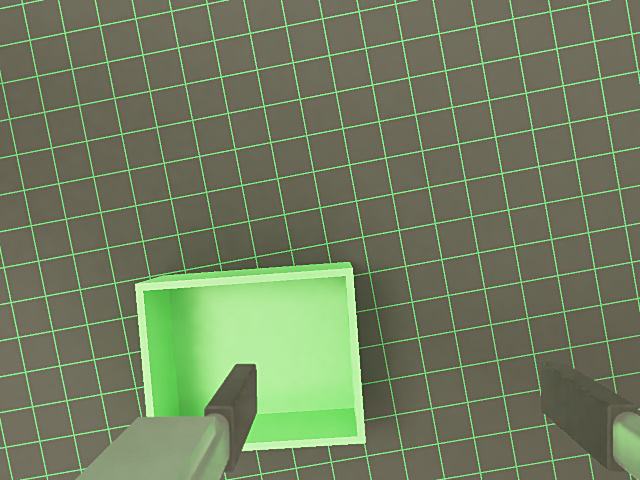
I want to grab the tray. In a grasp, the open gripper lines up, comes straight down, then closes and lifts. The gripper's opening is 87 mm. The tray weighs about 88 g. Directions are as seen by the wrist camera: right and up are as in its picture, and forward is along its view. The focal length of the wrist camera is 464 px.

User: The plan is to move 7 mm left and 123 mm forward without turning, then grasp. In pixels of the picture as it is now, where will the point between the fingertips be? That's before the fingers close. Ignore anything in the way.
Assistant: (348, 320)

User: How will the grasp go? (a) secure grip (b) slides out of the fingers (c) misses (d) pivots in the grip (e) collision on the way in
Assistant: a

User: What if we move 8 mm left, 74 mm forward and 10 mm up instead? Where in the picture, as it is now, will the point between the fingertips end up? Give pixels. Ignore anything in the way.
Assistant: (354, 315)

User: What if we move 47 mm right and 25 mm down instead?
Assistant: (551, 468)
